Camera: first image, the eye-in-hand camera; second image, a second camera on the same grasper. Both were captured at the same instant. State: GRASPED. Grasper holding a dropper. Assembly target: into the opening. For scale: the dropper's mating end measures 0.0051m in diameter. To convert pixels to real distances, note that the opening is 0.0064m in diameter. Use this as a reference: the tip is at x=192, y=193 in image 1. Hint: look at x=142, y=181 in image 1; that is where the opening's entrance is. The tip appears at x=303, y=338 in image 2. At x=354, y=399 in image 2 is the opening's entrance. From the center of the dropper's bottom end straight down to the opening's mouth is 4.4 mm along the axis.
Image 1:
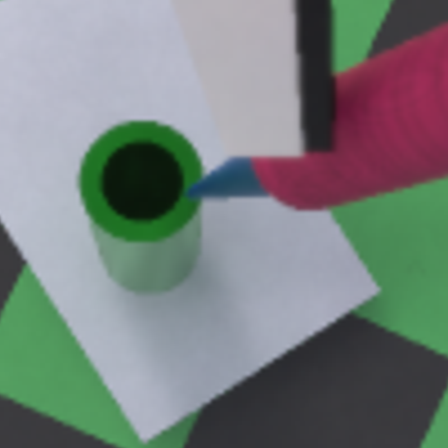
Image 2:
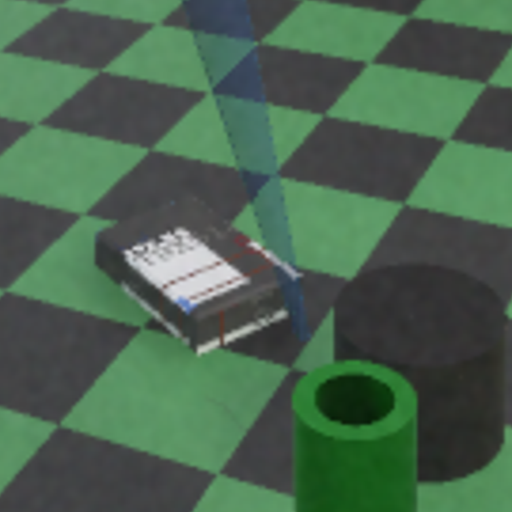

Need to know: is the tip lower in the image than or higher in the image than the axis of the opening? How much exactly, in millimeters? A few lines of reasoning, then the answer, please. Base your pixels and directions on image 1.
Tip at x=192, y=193, opening at x=142, y=181
Gap along the axis ≈ 4.4 mm
Pushed straight in, it lands at x=192, y=201
Its miss has a component of 18.9 px down in the image
Scale that way ≈ 12.72 px/mm
Offset = 18.9 / 12.72 = 1.5 mm
=> lower, 1.5 mm

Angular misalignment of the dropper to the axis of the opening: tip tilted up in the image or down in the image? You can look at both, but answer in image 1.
up

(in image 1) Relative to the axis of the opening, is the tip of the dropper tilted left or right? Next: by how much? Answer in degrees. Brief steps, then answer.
Tip at x=192, y=193
50 mm back along its center line: x=397, y=120
If it were straight, that would be at x=197, y=67
The difference has a component of 201.1 px right
At about 18.46 px/mm, that's 201.1 / 18.46 = 10.9 mm
Its rear end leans asin(10.9 / 50) = 13° that way, so its tip points left
=> left, 13°

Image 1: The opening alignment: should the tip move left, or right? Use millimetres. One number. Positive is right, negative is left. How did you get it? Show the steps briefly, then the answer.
Tip at x=192, y=193, opening at x=142, y=181
Gap along the axis ≈ 4.4 mm
Pushed straight in, it lands at x=192, y=201
Its miss has a component of 50.4 px right
Scale that way ≈ 13.02 px/mm
Offset = 50.4 / 13.02 = 3.9 mm
=> -3.9
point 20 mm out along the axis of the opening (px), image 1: x=137, y=140
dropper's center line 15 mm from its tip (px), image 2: x=258, y=165
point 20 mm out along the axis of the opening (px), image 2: x=352, y=168
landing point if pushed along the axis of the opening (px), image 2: x=304, y=387
